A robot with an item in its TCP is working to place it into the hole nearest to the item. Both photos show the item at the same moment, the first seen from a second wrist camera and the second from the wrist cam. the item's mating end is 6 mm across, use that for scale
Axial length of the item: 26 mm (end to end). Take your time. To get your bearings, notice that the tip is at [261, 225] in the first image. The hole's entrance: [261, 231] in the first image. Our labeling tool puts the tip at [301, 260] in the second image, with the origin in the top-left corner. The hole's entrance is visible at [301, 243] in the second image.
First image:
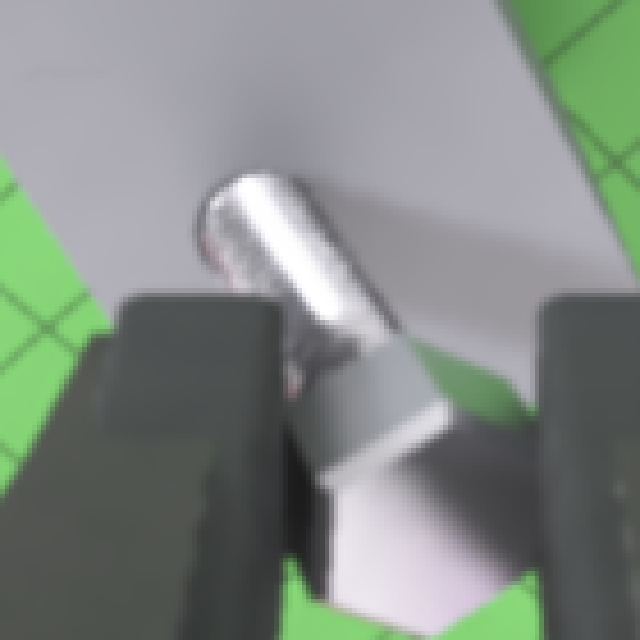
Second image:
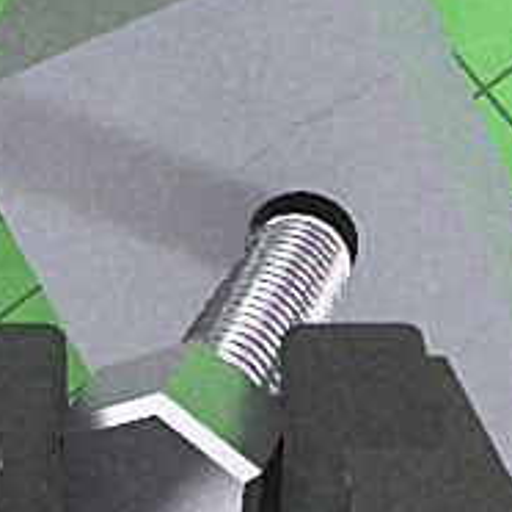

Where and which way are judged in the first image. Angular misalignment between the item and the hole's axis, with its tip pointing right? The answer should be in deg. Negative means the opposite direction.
-12
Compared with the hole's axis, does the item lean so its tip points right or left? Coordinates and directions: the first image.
left
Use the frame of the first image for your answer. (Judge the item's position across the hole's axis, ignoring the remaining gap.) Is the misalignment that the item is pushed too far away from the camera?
No
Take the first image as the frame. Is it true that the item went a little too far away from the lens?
No
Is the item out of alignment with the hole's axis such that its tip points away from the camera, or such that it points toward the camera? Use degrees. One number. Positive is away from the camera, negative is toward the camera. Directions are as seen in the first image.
-1
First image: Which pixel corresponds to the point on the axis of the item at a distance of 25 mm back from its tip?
[431, 519]
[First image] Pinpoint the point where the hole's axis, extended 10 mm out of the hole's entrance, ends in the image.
[272, 334]
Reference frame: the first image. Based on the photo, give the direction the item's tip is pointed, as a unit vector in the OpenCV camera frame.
[-0.32, -0.40, 0.86]
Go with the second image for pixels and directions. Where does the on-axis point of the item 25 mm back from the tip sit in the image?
[156, 495]
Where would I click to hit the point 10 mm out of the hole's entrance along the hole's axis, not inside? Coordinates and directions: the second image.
[292, 328]
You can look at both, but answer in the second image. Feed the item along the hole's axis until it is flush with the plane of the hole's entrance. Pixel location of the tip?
[301, 254]
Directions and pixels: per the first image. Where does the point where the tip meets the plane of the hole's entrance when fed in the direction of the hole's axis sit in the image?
[260, 218]
